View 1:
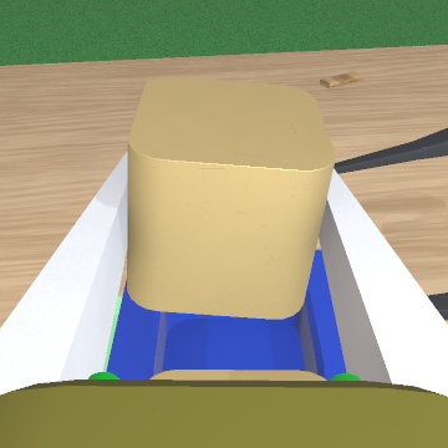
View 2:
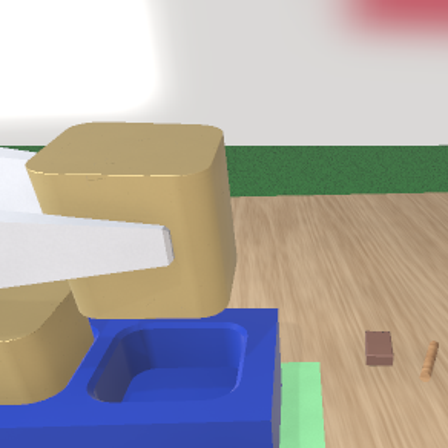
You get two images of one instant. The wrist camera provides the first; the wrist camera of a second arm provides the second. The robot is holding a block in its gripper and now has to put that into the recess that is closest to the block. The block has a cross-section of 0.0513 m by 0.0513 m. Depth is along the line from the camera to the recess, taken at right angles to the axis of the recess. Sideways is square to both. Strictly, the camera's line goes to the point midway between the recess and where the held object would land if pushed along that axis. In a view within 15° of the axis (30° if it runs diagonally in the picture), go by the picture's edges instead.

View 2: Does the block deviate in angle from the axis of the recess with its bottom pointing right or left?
Right

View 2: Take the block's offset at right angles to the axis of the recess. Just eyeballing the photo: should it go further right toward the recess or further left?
It should go further left.

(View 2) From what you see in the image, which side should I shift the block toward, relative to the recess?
The left

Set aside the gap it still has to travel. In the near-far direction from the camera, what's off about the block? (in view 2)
It's too far from the camera.

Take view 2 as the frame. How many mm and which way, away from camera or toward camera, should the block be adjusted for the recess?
5.5 mm toward the camera.

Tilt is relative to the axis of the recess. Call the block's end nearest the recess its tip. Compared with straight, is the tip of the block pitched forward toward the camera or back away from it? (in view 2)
The tip is pitched back away from the camera.

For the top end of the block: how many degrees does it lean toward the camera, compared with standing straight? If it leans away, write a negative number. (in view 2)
+5°
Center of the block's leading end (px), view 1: [216, 254]
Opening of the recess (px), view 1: [234, 326]
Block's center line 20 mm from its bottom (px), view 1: [222, 201]
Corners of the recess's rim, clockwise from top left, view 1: [165, 274], [301, 274], [323, 394], [149, 393]
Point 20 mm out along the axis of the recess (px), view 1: [234, 282]
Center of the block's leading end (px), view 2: [164, 279]
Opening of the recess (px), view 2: [174, 357]
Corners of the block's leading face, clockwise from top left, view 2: [112, 247], [239, 248], [226, 318], [69, 319]
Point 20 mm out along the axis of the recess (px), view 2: [165, 313]
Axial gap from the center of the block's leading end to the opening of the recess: 31.5 mm
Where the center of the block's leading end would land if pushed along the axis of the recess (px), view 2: [178, 349]
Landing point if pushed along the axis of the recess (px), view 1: [217, 325]

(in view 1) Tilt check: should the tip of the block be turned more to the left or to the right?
right

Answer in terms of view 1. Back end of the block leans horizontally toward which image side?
Right

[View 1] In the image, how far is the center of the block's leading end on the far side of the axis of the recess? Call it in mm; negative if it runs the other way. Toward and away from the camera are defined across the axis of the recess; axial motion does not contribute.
0.4

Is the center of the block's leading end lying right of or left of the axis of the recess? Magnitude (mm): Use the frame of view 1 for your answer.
5.8 mm left
